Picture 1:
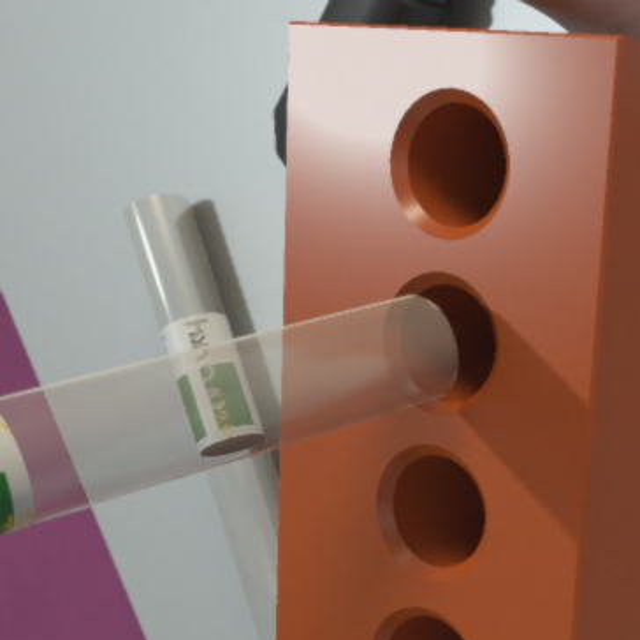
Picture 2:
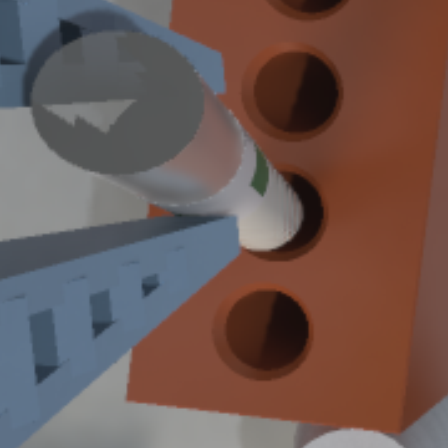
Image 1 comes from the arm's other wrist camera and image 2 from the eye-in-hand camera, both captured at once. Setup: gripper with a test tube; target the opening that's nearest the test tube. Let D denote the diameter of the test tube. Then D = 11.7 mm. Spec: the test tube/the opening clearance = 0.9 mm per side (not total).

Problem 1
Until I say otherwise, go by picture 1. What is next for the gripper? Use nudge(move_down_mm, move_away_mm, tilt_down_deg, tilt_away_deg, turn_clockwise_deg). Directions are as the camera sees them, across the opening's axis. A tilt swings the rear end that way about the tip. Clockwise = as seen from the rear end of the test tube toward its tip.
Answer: nudge(0.0, 1.0, -9, -20, 0)
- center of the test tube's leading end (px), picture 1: x=430, y=345
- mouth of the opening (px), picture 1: x=439, y=344
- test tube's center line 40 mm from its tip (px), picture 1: x=76, y=444
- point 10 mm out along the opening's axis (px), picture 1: x=382, y=349
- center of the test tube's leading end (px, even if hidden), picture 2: x=262, y=214
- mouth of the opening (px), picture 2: x=277, y=212
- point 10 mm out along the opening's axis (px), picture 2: x=246, y=217
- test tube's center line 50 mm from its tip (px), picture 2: x=210, y=173
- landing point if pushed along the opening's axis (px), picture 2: x=271, y=212
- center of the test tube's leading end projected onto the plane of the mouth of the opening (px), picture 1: x=446, y=343
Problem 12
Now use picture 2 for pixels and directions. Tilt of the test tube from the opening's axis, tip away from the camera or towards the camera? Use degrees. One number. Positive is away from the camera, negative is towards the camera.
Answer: 21
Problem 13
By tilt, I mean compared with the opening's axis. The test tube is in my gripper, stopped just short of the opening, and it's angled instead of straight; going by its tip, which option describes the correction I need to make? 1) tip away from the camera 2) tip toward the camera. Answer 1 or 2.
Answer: 2
